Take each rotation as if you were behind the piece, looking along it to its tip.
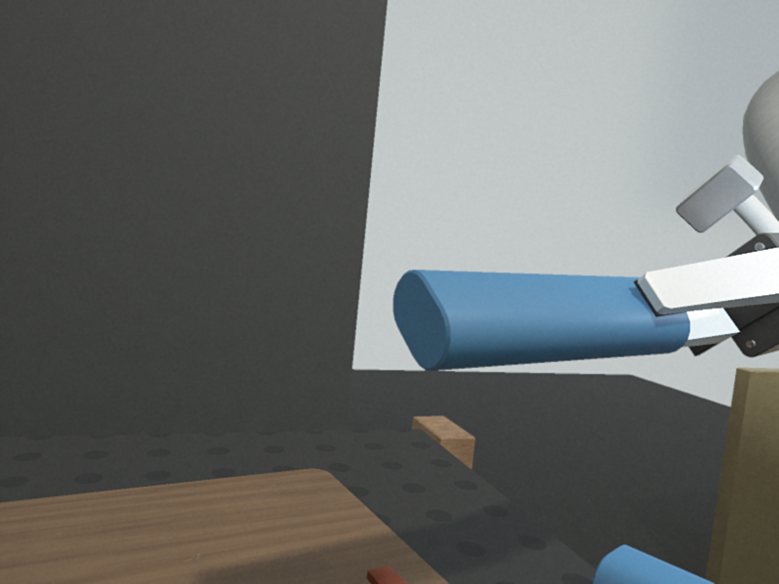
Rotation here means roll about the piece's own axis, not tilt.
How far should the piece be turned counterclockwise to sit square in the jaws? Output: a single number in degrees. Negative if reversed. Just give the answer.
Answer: 13.1
